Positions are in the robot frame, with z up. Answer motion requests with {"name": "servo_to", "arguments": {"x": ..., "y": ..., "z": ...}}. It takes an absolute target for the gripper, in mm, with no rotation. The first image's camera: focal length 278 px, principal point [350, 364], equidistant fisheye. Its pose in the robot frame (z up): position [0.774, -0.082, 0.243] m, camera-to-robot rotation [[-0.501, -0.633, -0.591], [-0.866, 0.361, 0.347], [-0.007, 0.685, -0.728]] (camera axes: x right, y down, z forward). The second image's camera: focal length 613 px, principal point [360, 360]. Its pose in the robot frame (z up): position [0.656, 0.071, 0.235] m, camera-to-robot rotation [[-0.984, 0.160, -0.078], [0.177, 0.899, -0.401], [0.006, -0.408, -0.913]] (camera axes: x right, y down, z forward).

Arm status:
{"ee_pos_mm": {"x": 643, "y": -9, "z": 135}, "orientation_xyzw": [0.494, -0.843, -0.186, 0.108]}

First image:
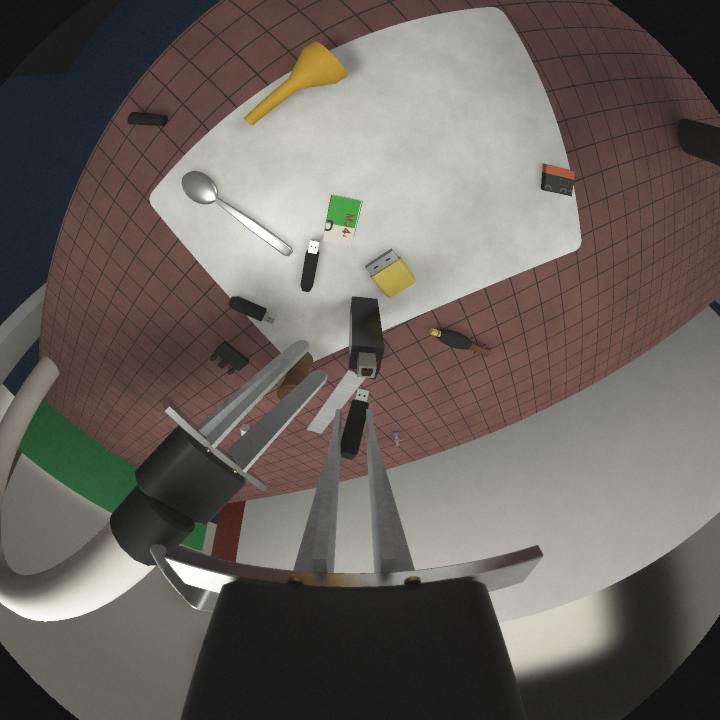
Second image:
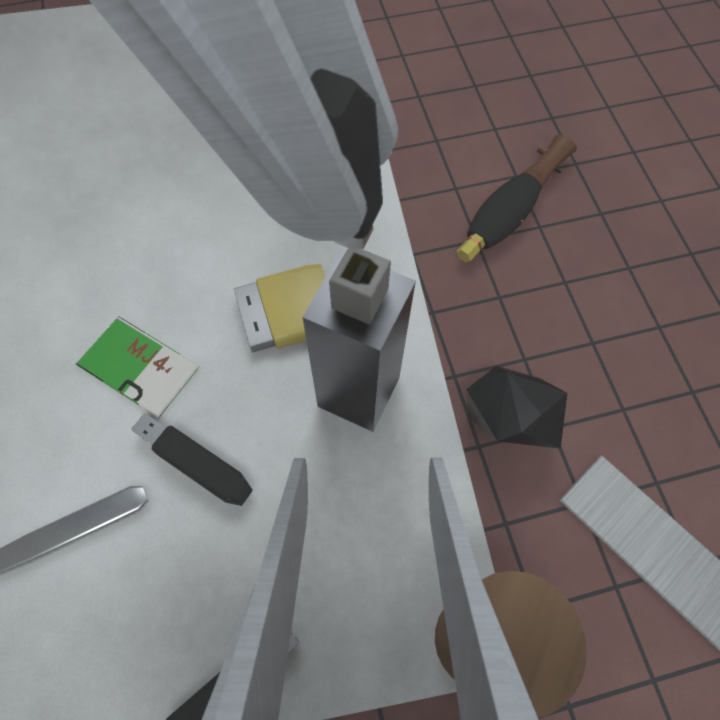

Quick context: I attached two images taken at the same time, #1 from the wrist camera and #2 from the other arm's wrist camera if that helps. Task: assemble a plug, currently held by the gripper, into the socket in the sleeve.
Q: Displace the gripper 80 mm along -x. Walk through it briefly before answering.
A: Now at {"x": 643, "y": -9, "z": 135}
Move by {"x": -80, "y": 0, "z": 0}
x: 643 - 80 = 563
y: -9 + 0 = -9
z: 135 + 0 = 135
Answer: {"name": "servo_to", "arguments": {"x": 563, "y": -9, "z": 135}}
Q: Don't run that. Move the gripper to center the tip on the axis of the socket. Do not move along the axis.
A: {"name": "servo_to", "arguments": {"x": 641, "y": -12, "z": 135}}
